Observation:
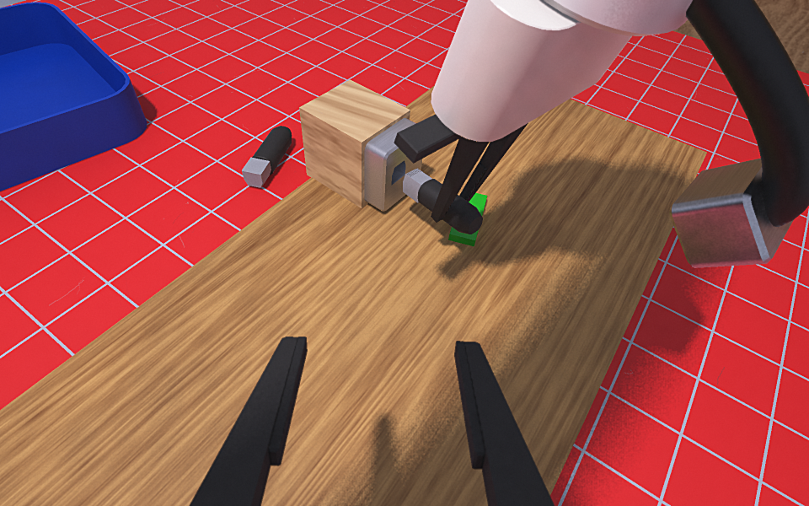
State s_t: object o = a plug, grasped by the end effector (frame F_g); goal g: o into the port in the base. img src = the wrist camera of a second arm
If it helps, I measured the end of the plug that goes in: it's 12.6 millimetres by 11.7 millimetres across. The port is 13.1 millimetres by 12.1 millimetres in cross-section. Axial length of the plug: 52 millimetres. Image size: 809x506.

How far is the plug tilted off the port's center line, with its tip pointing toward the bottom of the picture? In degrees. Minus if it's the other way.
-4.6
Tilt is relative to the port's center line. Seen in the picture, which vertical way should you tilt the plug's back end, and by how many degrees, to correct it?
Up, 4.6°
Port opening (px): (398, 172)
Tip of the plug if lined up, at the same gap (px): (410, 179)
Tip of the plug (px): (410, 179)
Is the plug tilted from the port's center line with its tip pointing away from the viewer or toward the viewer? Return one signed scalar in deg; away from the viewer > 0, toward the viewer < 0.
11.4
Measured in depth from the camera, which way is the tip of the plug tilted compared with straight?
Away from the camera
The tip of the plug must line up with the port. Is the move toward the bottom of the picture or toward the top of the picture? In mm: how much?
0.1 mm up
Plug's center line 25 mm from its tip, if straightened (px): (445, 199)
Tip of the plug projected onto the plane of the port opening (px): (398, 172)
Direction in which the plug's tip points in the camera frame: [-0.65, -0.55, 0.53]
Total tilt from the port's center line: 12.3 degrees
